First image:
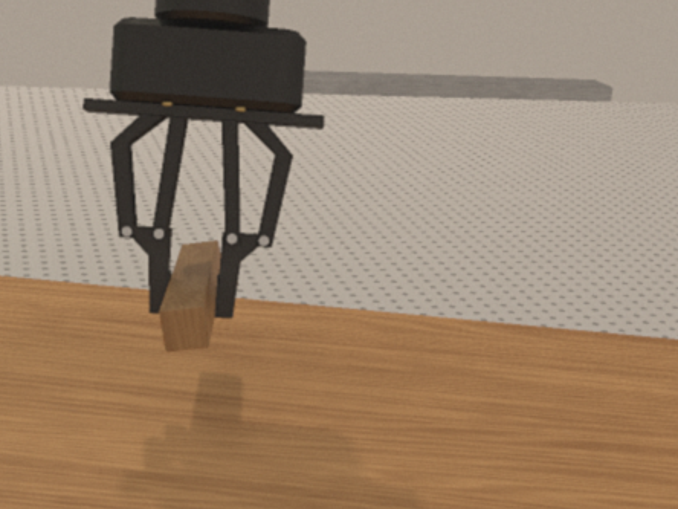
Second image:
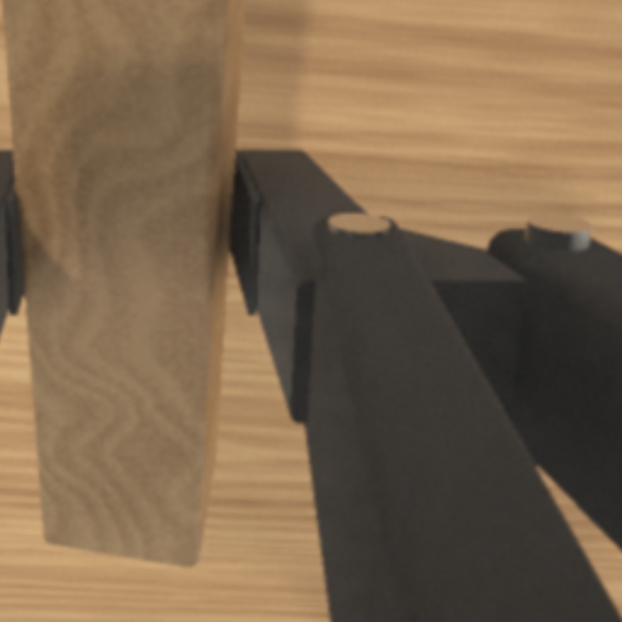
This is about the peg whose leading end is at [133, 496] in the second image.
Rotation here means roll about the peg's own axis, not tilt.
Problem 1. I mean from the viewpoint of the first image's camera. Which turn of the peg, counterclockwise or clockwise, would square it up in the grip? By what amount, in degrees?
clockwise, 11°
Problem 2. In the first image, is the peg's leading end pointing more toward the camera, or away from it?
toward
